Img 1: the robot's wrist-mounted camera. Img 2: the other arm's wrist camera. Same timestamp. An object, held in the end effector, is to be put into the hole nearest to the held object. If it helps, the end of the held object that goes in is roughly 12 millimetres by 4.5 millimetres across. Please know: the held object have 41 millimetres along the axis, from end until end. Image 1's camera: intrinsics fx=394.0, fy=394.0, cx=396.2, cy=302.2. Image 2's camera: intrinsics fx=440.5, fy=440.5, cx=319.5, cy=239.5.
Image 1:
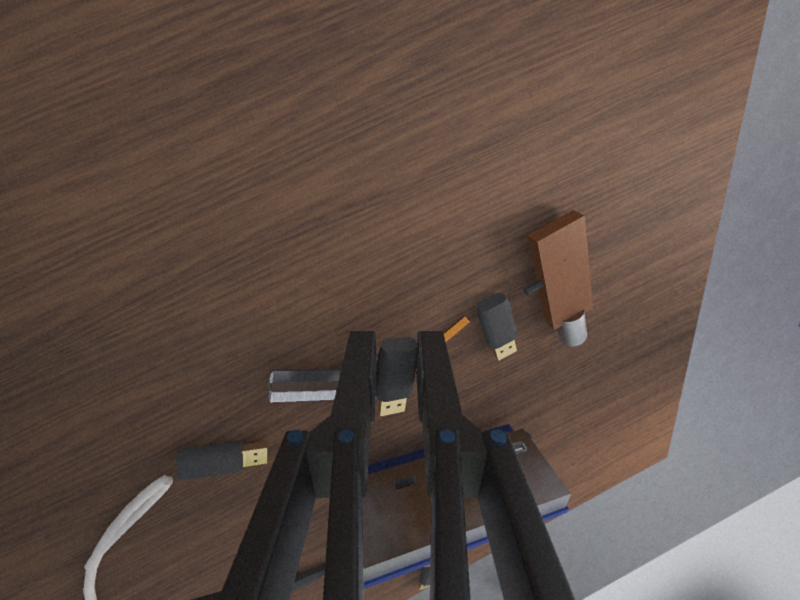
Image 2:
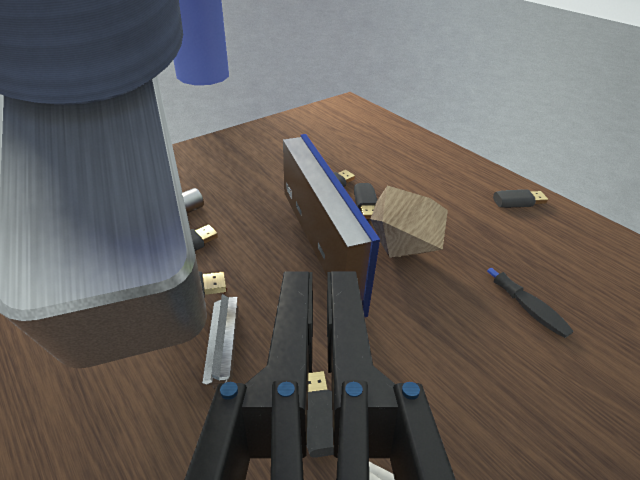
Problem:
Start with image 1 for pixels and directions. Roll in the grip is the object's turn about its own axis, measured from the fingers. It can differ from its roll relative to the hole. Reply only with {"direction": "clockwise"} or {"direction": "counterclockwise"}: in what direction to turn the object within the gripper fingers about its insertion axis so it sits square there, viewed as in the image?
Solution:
{"direction": "clockwise"}

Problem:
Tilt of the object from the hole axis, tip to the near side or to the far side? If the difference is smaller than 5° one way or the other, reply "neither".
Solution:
neither

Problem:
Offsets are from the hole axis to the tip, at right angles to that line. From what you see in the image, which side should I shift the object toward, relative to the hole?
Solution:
The right

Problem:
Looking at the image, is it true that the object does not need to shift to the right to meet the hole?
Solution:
No

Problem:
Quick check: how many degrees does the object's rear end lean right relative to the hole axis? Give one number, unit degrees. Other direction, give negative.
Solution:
5

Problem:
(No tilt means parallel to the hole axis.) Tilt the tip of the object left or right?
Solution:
Right

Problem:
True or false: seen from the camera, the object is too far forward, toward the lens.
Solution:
True

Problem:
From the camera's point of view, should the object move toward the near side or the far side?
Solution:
Toward the far side.
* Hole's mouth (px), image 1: (405, 482)
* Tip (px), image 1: (391, 410)
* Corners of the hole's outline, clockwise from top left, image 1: (393, 482), (414, 475), (417, 483), (396, 489)
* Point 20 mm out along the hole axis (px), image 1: (406, 460)
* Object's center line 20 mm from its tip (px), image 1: (395, 380)
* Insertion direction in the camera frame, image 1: [0.00, 0.83, 0.55]
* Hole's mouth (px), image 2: (321, 251)
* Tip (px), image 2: (225, 281)
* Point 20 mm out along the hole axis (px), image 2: (290, 257)
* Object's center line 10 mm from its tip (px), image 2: (207, 284)
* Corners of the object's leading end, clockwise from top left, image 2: (223, 271), (226, 286), (226, 292), (224, 277)
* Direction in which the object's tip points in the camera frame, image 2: [0.96, -0.11, 0.25]
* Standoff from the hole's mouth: 61.4 mm
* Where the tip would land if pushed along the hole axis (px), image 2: (325, 259)
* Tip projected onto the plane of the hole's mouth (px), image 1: (392, 486)
